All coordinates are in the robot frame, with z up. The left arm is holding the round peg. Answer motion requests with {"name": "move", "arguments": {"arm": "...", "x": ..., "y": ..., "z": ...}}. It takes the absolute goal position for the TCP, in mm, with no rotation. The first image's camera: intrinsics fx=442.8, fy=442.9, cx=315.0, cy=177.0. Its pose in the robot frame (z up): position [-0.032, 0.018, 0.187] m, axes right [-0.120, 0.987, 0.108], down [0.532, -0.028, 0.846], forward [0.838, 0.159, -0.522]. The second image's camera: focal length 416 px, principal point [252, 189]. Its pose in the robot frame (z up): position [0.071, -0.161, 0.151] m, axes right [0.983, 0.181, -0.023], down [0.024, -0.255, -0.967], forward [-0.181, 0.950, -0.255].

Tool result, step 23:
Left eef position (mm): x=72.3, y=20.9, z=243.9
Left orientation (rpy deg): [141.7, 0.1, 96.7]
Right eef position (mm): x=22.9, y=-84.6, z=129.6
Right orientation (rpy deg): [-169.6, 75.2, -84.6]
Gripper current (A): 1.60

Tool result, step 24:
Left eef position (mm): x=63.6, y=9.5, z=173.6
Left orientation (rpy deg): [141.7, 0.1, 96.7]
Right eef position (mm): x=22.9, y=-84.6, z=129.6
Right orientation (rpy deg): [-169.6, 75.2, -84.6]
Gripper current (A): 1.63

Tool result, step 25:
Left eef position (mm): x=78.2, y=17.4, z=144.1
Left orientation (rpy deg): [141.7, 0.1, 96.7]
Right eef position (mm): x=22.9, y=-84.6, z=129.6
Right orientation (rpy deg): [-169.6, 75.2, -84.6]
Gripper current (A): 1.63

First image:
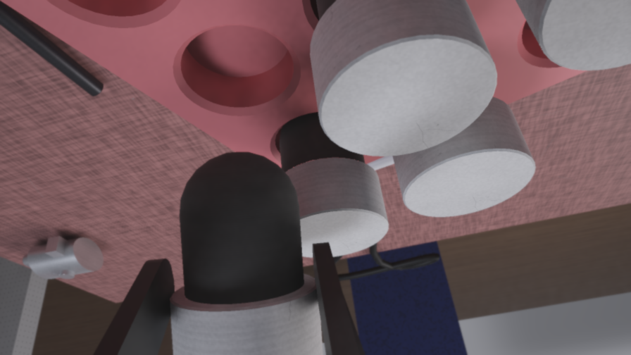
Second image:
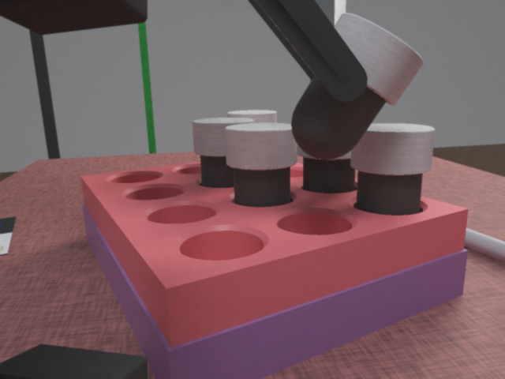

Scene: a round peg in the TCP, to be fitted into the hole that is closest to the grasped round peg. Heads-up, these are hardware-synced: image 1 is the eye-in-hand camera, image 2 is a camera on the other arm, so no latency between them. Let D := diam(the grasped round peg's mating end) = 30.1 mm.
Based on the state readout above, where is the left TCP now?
x=78.2, y=17.4, z=144.1
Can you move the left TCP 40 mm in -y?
{"name": "move", "arguments": {"arm": "left", "x": 78.2, "y": -22.6, "z": 144.1}}
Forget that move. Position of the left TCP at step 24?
x=63.6, y=9.5, z=173.6
